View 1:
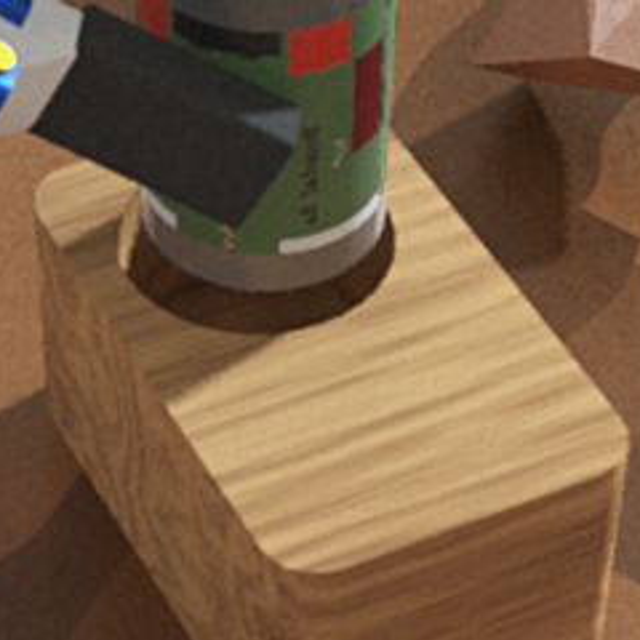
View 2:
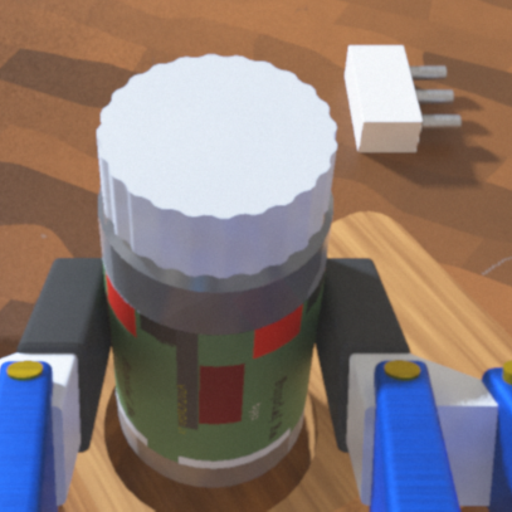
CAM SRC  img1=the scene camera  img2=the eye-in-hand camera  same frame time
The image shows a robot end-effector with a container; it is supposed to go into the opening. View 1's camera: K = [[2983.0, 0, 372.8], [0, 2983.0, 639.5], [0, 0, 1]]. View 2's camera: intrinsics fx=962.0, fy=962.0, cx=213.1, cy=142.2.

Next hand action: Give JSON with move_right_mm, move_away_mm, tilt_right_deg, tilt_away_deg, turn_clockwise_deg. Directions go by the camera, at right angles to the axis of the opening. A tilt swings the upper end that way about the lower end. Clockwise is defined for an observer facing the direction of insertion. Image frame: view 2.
{"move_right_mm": -0.1, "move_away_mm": -1.0, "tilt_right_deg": 0, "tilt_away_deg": 0, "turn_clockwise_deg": 0}
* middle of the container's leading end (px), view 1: (263, 218)
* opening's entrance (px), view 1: (256, 237)
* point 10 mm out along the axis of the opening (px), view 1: (256, 185)
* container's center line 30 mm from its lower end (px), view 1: (265, 52)
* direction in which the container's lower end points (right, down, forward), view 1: [-0.04, 0.65, 0.76]
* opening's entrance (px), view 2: (210, 420)
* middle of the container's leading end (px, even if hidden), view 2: (211, 405)
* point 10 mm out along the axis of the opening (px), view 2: (211, 392)
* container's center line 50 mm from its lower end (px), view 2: (215, 229)
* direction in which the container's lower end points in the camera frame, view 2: [-0.01, 0.73, 0.69]
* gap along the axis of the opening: 3.9 mm
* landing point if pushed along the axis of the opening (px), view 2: (211, 416)
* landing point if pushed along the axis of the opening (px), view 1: (263, 238)
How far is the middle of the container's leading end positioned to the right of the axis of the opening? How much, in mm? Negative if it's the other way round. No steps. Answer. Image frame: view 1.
1.0
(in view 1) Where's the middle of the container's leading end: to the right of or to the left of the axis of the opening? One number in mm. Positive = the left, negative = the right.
-1.0
